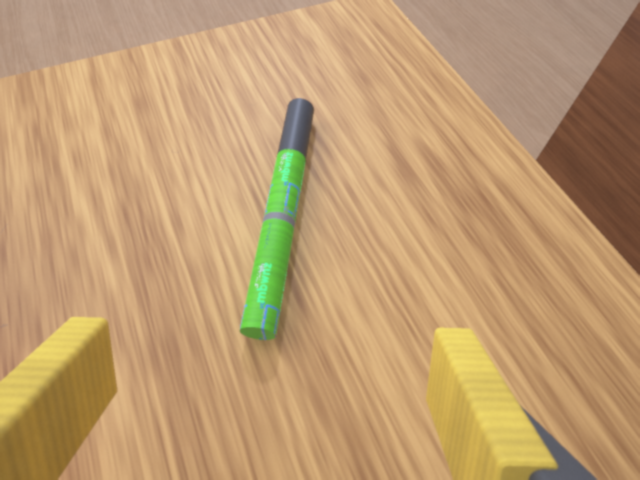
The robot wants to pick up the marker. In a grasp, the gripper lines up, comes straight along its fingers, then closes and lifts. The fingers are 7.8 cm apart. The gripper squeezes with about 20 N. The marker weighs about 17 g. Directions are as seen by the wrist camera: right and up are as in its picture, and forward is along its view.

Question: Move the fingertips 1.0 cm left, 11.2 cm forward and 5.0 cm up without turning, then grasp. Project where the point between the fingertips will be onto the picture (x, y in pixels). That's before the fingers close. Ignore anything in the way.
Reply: (277, 198)

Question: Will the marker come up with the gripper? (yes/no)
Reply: yes

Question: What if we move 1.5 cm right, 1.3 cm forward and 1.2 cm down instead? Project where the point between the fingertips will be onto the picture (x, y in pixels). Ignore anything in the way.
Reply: (332, 391)

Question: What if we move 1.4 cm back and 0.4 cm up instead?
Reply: (265, 358)

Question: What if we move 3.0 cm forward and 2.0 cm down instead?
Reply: (282, 399)

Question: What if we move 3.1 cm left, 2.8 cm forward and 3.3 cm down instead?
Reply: (183, 441)

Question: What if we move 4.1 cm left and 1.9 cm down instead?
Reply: (104, 437)

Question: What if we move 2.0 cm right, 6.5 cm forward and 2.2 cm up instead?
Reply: (340, 260)

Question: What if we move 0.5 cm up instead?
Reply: (272, 339)
